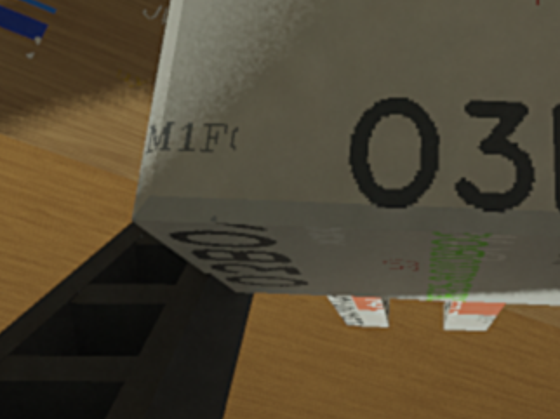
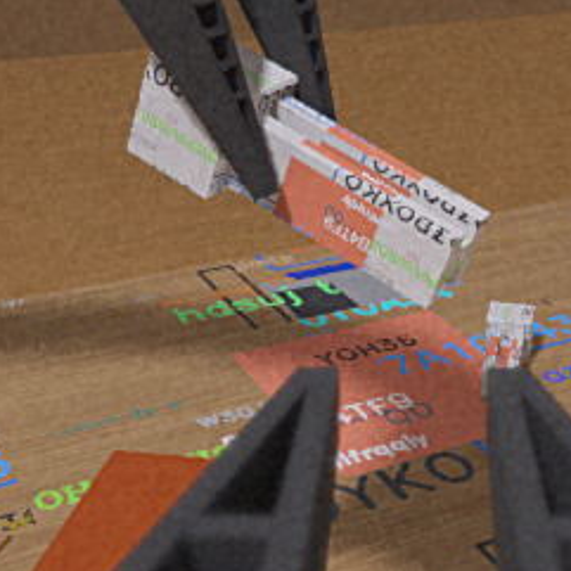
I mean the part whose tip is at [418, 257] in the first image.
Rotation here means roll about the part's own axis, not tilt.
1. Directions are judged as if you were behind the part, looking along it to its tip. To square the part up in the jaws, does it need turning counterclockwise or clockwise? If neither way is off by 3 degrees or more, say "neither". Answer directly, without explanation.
neither
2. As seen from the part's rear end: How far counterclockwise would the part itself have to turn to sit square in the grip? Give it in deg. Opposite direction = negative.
1.8
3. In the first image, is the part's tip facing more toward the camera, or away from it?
Away
